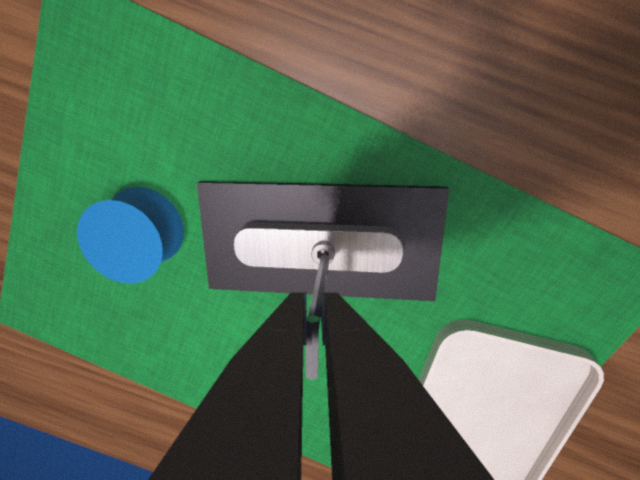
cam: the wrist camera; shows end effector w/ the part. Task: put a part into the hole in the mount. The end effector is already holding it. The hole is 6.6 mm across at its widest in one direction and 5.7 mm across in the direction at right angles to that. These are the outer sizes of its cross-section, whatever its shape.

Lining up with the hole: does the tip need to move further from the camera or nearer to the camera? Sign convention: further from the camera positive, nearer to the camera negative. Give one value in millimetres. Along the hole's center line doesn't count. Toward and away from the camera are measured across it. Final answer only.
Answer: -1.8

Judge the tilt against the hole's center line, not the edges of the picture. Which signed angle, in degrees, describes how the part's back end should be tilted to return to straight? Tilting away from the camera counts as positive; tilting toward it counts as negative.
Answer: +2°

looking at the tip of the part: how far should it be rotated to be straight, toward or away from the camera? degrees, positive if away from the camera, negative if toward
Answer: -2°

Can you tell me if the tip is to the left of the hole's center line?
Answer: No

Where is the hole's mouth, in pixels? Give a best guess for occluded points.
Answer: (322, 254)

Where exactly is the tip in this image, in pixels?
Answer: (325, 258)

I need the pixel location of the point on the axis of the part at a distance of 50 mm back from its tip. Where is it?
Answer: (317, 300)

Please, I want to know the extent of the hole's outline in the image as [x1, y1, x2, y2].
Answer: [317, 249, 327, 259]

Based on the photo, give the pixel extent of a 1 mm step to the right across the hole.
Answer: 1.8

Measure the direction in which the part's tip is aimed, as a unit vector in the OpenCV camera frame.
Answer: [0.11, -0.35, 0.93]

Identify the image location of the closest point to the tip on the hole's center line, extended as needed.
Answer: (322, 255)

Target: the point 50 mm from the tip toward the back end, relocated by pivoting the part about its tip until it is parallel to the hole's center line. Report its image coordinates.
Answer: (315, 303)

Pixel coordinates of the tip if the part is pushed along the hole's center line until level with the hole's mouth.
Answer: (325, 258)

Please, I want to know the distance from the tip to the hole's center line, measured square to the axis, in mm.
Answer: 2.6 mm
